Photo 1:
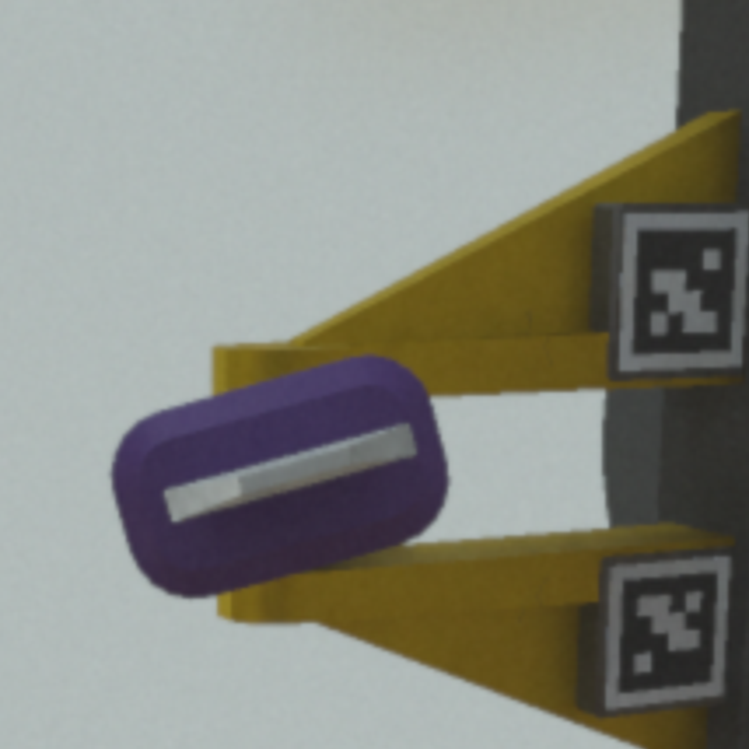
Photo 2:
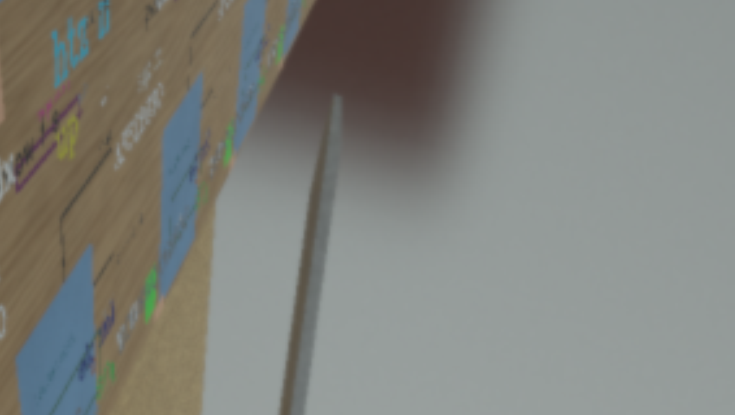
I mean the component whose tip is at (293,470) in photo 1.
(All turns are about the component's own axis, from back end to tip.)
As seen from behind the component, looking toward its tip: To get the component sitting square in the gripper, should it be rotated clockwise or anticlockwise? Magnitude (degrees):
Anticlockwise, 14.8 degrees

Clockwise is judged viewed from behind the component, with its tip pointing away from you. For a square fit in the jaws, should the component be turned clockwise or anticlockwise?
Anticlockwise

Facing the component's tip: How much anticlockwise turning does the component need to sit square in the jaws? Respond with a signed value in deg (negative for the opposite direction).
-14.8

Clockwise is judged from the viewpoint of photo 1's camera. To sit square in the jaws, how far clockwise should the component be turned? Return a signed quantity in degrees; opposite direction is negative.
+14.8
